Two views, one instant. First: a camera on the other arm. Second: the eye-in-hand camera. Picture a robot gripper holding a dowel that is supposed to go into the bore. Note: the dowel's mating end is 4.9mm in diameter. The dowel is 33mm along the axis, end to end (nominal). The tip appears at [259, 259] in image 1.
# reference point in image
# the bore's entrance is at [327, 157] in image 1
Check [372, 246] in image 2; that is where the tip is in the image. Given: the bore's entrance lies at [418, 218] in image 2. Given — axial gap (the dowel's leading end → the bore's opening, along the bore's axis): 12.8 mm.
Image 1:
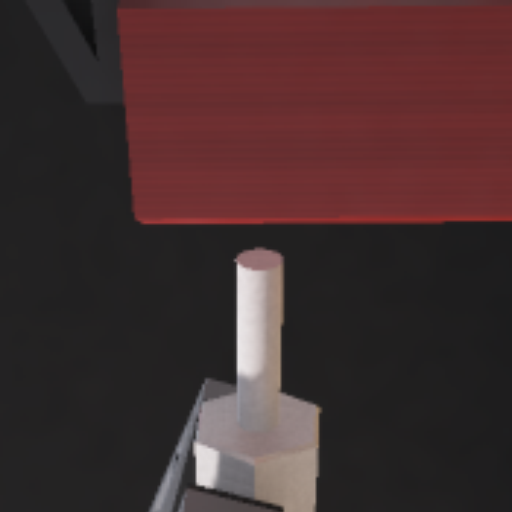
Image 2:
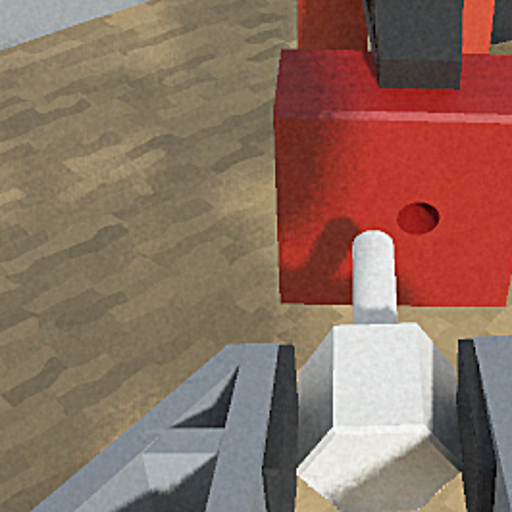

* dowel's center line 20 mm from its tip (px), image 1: [258, 424]
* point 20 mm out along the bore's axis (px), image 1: [319, 354]
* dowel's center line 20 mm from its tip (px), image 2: [376, 371]
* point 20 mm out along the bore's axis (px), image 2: [426, 325]
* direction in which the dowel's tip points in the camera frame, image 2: [0.01, -0.62, 0.78]
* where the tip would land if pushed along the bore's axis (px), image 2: [371, 181]
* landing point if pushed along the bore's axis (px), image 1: [259, 130]
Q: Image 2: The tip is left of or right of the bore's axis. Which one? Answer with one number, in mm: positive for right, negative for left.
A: -6
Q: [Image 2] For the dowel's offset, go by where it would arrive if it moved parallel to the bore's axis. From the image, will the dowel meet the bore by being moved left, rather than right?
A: No
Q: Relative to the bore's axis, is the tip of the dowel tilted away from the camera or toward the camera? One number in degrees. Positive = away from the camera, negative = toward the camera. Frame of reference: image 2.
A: 0.4
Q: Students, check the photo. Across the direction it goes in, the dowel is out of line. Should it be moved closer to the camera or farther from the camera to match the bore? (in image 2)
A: Farther
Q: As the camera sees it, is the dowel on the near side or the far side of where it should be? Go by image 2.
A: the near side
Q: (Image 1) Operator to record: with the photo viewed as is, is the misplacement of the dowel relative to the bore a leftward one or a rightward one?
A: Leftward
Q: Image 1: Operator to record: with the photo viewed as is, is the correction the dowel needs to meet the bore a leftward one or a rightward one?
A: Rightward
